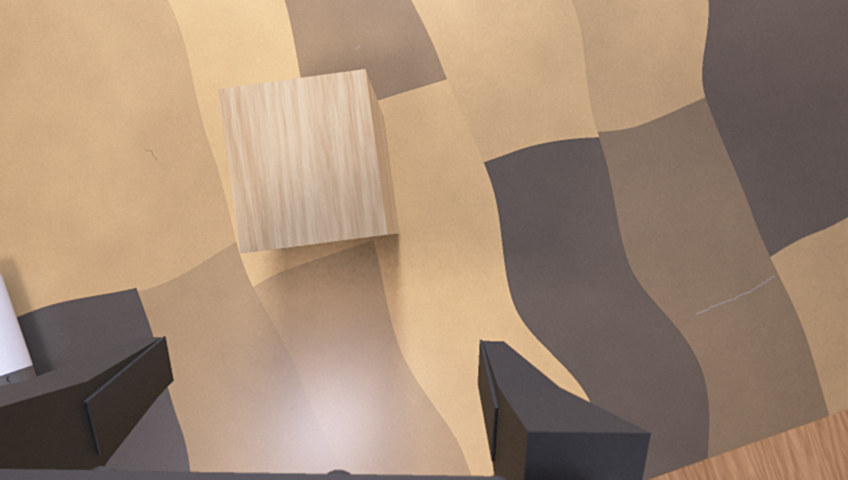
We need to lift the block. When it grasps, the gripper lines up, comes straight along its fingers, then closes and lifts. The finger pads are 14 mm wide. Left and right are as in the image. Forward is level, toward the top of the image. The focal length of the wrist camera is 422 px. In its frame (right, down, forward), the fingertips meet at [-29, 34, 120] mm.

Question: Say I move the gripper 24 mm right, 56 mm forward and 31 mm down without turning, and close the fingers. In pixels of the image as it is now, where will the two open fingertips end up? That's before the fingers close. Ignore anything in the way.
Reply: [287, 176] and [534, 178]

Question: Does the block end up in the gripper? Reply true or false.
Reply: false
